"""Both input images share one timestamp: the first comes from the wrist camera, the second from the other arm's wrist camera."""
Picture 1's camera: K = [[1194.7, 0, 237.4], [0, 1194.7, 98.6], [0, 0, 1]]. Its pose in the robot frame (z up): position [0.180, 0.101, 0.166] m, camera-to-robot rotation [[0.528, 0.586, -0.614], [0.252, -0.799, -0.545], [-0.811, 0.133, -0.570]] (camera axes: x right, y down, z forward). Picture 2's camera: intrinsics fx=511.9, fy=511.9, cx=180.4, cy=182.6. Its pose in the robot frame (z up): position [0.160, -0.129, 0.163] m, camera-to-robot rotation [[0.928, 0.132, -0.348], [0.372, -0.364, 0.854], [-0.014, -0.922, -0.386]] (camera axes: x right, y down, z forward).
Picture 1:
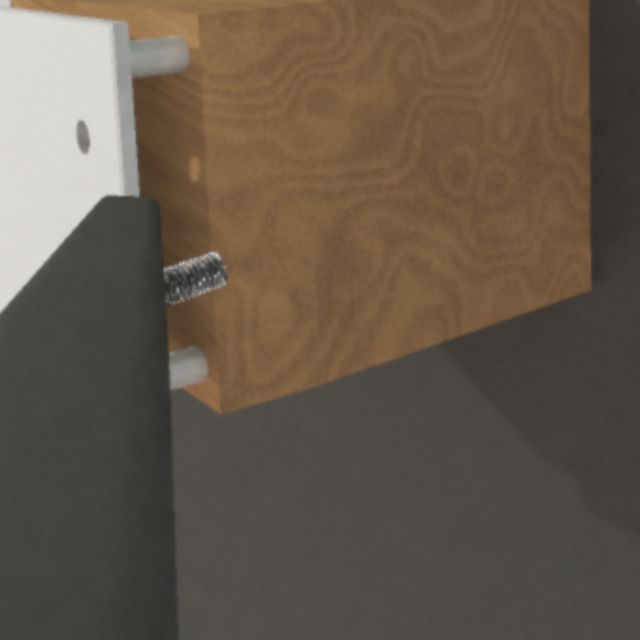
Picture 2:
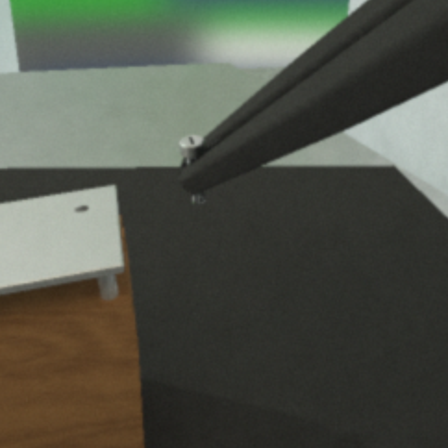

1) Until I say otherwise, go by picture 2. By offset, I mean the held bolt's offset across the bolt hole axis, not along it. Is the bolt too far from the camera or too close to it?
Too close to the camera, by 9 mm.

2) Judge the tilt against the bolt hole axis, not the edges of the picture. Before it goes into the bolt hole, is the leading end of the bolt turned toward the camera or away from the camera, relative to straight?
away

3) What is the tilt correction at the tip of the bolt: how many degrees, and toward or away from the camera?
8° toward the camera
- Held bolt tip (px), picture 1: [219, 268]
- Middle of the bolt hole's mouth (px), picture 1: [82, 137]
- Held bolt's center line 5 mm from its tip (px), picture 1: [179, 282]
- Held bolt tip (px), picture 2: [198, 200]
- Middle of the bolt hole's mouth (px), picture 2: [81, 209]
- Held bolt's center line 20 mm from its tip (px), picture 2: [192, 145]
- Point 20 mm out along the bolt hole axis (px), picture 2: [69, 153]
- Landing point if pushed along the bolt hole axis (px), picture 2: [198, 201]
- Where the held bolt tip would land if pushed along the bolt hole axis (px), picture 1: [222, 267]

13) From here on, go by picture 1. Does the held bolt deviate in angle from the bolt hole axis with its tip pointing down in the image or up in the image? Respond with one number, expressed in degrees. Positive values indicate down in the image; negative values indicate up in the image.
-7
